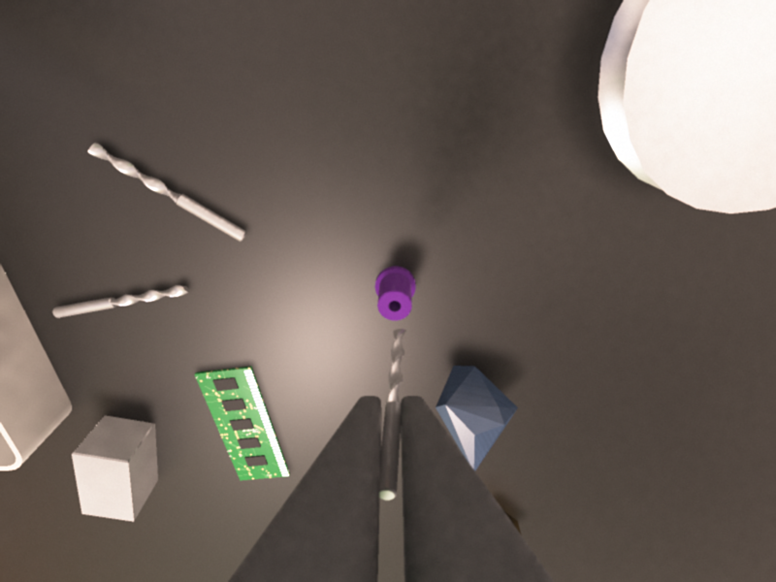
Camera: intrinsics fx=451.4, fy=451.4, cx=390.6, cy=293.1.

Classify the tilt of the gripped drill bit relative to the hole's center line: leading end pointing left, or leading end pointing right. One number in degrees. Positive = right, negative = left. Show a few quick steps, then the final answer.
Leading end at x=399, y=331
50 mm back along its center line: x=391, y=439
If it were straight, that would be at x=398, y=425
The difference has a component of 7.2 px left
At about 3.51 px/mm, that's 7.2 / 3.51 = 2.1 mm
Its rear end leans asin(2.1 / 50) = 2° that way, so its leading end points right
Answer: 2
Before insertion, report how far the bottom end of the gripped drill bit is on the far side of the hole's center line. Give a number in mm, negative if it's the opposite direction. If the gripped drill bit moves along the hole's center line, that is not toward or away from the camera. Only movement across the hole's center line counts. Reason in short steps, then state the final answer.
Leading end at x=399, y=331, hole at x=394, y=306
Gap along the axis ≈ 21.5 mm
Pushed straight in, it lands at x=400, y=304
Its miss has a component of 2.3 px toward the camera
Scale that way ≈ 2.07 px/mm
Offset = 2.3 / 2.07 = 1.1 mm
Answer: -1.1
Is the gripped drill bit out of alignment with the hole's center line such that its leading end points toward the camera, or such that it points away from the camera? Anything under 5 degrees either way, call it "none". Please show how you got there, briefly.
If it were straight, the gripped drill bit would be seen about 32° from end-on
It's seen about 39° from end-on
Its rear end leans 39 - 32 = 7° away from the camera, so its leading end points toward the camera
Answer: toward
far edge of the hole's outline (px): x=394, y=311
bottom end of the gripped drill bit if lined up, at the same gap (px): x=393, y=333
